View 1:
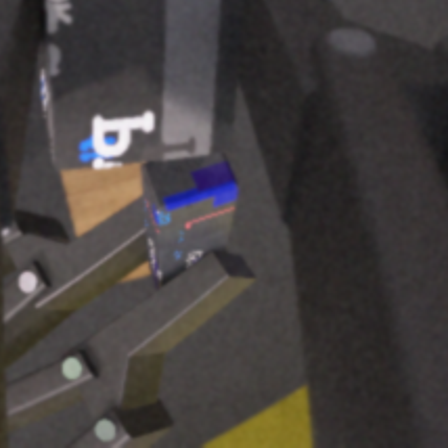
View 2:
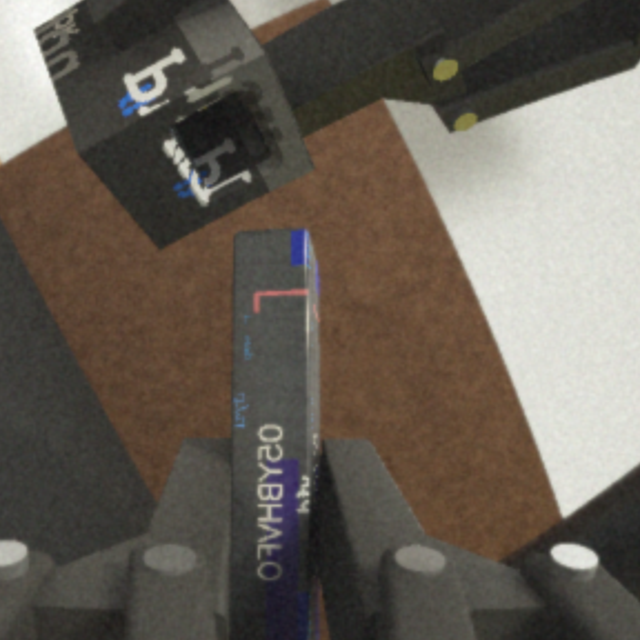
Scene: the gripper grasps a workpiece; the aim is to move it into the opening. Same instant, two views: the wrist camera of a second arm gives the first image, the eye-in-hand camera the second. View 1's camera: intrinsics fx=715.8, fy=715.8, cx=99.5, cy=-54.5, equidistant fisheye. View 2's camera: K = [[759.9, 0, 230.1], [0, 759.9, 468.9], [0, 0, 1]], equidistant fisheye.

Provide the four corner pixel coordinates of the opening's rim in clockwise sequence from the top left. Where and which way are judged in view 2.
(169, 134), (243, 95), (276, 162), (210, 196)

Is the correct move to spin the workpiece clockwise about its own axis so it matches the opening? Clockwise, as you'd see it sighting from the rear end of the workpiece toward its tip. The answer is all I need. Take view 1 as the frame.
no

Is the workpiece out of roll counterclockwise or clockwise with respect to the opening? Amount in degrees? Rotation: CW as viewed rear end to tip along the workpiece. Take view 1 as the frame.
clockwise, 5°

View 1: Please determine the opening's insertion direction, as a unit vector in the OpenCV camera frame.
[-0.01, -0.94, -0.33]

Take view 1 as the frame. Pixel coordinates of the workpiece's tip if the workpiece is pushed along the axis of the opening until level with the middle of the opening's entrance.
(192, 117)

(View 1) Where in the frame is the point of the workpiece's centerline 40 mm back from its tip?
(185, 254)

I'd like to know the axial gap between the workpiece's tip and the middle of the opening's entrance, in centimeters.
1.14 cm

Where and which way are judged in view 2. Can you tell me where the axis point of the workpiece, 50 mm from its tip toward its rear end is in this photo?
(276, 619)

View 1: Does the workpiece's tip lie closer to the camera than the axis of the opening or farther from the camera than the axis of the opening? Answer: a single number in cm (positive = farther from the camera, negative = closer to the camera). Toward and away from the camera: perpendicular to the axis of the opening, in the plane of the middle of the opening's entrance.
+0.28

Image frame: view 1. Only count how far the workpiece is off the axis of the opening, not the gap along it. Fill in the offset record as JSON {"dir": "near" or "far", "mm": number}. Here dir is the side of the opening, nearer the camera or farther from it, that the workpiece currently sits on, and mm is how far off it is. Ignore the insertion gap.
{"dir": "far", "mm": 2.8}

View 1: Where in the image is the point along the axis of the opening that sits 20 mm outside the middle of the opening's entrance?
(127, 221)

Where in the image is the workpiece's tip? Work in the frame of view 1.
(189, 174)

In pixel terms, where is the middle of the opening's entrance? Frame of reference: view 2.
(226, 148)

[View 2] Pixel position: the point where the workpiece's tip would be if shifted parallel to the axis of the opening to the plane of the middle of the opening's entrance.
(247, 190)

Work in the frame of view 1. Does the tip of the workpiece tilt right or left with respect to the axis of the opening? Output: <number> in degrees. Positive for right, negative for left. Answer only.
-2

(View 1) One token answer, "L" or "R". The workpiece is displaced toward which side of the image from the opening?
R

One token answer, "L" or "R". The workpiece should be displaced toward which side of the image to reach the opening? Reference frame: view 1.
L

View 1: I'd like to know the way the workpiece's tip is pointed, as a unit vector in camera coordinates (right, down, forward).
[-0.08, -0.70, -0.71]

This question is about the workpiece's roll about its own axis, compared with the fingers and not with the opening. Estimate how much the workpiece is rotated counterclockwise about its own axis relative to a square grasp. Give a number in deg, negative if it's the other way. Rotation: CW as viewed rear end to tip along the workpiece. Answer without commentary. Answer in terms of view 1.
+11

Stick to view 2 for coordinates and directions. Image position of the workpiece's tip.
(277, 247)

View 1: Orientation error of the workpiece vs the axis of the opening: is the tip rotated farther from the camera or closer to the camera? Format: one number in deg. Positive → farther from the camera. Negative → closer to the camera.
-26

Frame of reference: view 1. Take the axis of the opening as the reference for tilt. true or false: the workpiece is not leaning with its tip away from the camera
true

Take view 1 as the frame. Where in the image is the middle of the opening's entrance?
(129, 125)

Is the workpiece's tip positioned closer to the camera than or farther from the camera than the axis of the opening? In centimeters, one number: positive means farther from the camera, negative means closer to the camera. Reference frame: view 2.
+1.03

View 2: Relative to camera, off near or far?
Far
